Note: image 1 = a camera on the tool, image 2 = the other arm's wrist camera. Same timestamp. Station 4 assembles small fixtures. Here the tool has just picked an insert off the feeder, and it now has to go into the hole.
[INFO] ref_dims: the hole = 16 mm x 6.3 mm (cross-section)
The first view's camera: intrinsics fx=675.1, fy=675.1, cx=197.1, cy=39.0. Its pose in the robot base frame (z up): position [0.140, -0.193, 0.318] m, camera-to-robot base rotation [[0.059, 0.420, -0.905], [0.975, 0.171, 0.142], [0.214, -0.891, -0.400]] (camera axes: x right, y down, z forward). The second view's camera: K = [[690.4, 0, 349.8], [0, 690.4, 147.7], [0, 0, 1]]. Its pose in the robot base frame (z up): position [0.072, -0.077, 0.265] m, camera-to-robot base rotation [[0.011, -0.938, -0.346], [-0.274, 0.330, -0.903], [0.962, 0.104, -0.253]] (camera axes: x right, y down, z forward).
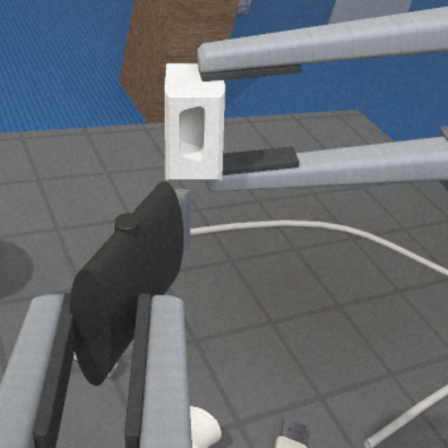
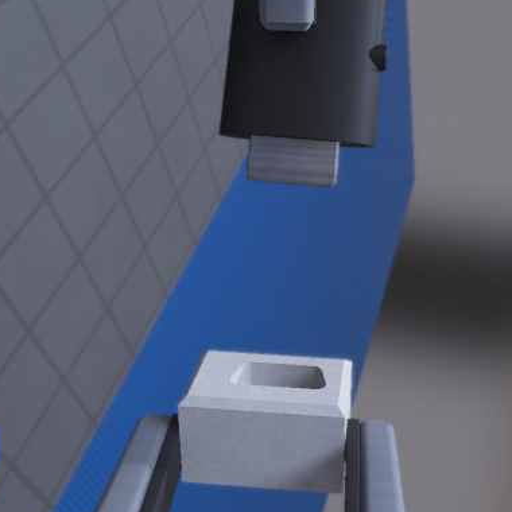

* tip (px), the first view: [181, 214]
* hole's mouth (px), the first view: [191, 133]
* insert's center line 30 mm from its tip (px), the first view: [101, 315]
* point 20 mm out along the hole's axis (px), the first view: [191, 181]
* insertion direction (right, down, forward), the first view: [0.00, -0.41, 0.91]
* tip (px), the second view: [292, 183]
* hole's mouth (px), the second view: [279, 375]
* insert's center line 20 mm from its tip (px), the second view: [303, 59]
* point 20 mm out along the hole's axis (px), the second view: [279, 267]
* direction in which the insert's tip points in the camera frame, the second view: [-0.08, 0.99, -0.14]
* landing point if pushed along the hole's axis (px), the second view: [291, 368]
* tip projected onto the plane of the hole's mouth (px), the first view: [183, 128]
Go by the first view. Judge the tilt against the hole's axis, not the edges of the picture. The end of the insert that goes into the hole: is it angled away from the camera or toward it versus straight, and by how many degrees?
Away from the camera, 2°
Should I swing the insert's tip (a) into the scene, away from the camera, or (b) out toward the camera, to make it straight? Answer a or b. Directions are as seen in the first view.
b
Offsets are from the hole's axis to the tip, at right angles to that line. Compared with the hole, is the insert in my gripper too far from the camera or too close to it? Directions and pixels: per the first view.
It's too close to the camera.
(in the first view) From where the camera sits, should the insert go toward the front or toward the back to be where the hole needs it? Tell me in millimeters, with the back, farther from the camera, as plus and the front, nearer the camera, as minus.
+2 mm
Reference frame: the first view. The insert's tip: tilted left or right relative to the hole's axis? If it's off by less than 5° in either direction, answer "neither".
right
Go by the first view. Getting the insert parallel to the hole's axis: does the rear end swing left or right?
right
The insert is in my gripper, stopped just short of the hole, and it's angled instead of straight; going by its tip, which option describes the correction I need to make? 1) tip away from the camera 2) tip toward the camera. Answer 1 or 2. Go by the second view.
1
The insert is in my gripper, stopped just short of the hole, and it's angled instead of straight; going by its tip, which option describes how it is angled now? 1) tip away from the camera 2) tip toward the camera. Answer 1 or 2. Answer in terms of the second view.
2
